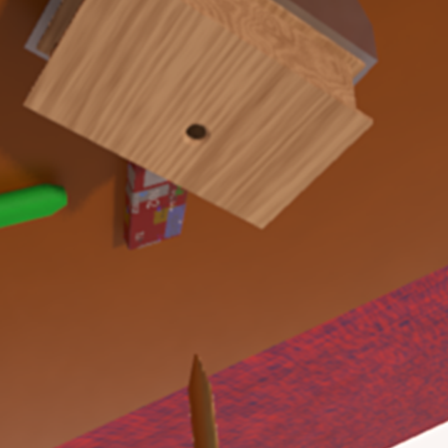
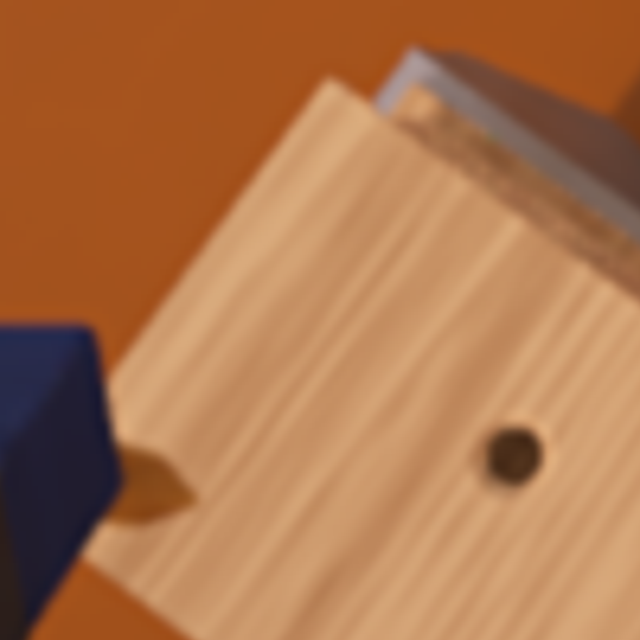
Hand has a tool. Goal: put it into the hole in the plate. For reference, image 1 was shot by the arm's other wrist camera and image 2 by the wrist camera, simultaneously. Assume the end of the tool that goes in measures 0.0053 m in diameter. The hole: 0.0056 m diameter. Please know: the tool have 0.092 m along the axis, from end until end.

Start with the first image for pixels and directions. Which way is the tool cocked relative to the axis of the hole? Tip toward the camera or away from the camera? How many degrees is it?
toward, 12 degrees

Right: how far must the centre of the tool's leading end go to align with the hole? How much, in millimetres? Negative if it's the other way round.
-2.1

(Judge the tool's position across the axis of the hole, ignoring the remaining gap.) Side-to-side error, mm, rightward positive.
2.1 mm

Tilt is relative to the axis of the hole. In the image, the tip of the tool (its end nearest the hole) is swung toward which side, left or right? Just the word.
left

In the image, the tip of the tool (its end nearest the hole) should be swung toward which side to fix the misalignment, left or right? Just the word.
right

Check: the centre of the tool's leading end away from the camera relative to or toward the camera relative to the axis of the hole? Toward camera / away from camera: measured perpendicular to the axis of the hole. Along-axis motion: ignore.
away

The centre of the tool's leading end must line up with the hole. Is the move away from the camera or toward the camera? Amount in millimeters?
toward, 3.5 mm

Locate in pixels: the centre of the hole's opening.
(195, 134)

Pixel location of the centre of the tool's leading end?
(195, 355)

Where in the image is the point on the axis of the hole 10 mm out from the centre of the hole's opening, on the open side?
(194, 160)

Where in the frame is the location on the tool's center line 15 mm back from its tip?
(202, 419)

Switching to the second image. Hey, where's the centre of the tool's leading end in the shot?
(195, 501)

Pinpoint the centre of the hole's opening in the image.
(511, 456)

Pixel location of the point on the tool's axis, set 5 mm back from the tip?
(159, 493)

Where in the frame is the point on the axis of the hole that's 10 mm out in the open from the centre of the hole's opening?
(477, 467)

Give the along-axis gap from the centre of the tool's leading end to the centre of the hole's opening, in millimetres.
68.5 mm

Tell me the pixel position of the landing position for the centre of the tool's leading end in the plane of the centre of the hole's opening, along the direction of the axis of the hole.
(493, 416)

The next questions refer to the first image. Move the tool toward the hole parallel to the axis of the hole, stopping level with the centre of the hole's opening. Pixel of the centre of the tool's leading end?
(203, 145)

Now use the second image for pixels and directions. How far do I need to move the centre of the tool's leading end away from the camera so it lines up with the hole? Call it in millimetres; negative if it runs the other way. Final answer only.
-0.8

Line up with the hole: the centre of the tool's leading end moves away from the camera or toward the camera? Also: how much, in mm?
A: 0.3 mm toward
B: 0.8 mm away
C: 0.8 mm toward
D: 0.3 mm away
C

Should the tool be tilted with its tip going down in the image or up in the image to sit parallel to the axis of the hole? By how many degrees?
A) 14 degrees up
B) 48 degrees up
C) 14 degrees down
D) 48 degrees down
A

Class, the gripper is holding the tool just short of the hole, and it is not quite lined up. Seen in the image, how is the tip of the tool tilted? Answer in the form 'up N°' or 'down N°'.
down 14°
